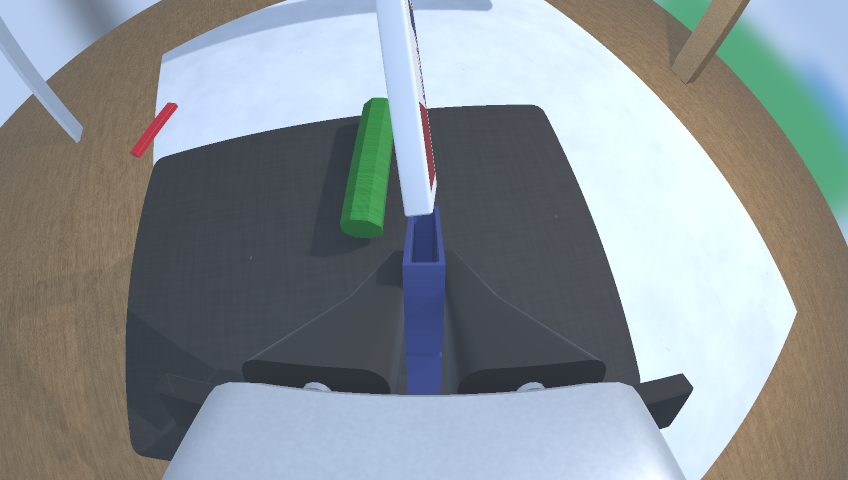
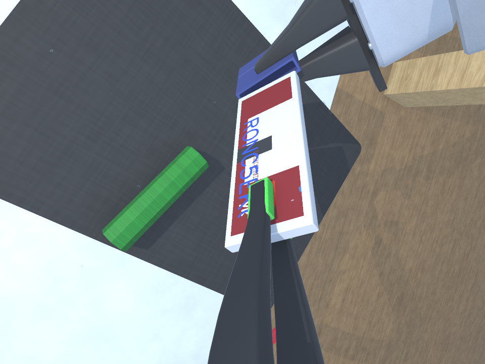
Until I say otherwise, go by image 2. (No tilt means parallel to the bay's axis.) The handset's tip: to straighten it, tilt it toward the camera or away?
Away, by 9.3°.

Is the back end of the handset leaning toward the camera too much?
No

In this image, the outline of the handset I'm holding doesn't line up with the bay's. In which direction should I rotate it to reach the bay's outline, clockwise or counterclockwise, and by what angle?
Counterclockwise, 3.1°.

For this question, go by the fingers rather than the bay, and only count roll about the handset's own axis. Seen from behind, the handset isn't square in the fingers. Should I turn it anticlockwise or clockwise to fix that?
anticlockwise
